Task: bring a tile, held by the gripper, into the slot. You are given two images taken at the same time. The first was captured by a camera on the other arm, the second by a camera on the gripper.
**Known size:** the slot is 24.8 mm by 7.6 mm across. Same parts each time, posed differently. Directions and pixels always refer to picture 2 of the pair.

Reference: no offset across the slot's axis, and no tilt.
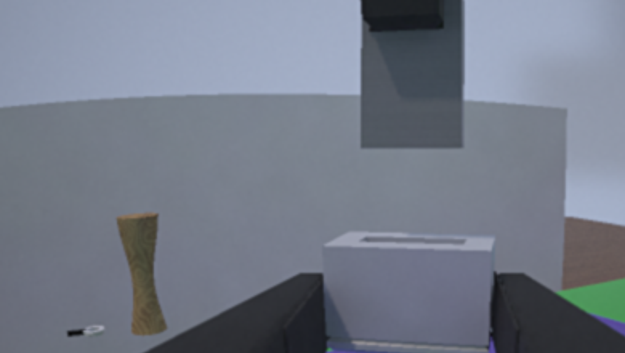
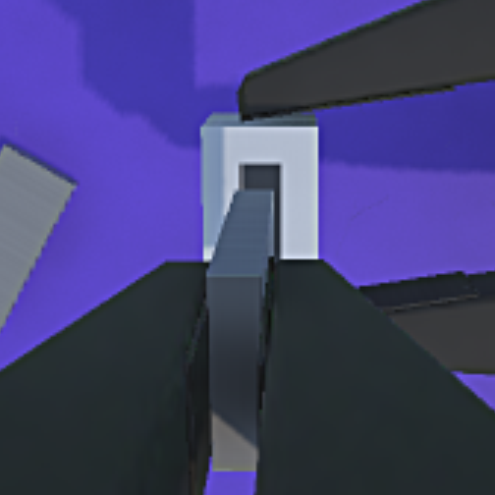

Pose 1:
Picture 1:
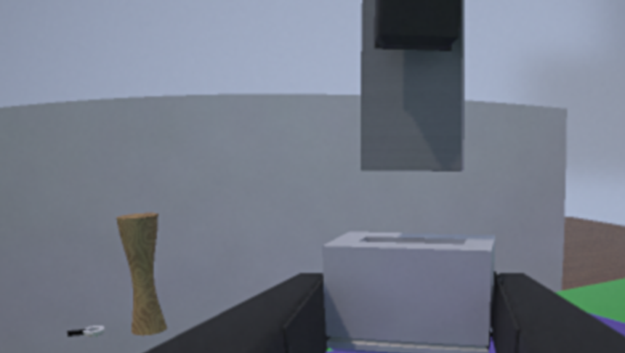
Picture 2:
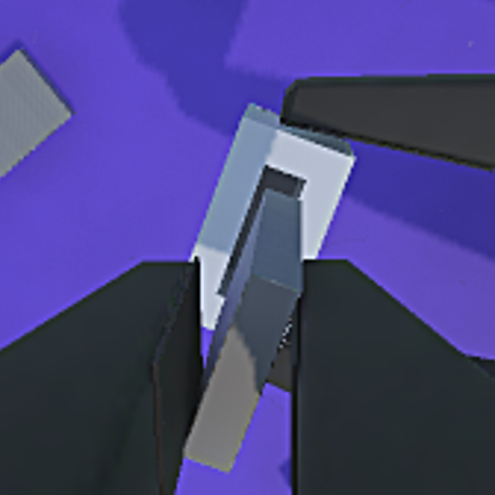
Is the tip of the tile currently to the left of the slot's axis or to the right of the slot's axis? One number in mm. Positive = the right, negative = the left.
0.3

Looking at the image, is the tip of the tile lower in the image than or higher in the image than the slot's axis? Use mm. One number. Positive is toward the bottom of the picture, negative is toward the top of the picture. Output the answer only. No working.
0.0

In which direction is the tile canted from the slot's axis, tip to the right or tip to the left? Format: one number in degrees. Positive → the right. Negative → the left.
0
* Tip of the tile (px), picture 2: (258, 261)
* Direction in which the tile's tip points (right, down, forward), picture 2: [0.01, -0.20, 0.98]
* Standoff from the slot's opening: 16.3 mm
